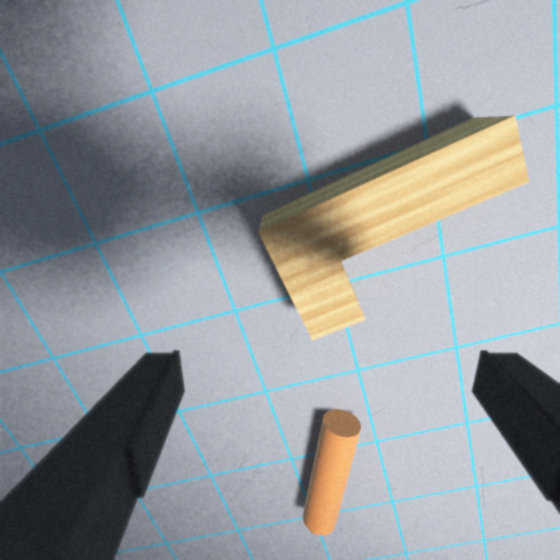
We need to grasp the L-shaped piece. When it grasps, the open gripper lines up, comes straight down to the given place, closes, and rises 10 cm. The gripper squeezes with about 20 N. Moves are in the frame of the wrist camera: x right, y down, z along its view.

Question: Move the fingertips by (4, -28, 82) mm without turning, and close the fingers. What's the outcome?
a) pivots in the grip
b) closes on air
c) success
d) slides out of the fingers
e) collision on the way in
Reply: c

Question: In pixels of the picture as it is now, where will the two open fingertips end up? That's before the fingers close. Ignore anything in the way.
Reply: (234, 271) and (393, 270)

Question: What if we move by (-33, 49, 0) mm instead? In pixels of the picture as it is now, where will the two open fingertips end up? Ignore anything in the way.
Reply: (57, 555) and (347, 558)

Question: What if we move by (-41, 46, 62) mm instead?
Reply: (124, 442) and (302, 443)
